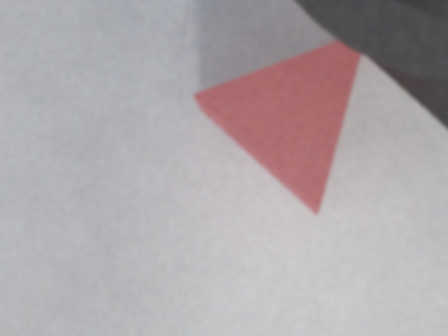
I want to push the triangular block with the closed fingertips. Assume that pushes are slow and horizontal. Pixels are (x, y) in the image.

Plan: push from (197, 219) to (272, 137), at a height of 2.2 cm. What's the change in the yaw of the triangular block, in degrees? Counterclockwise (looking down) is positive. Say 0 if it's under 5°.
0
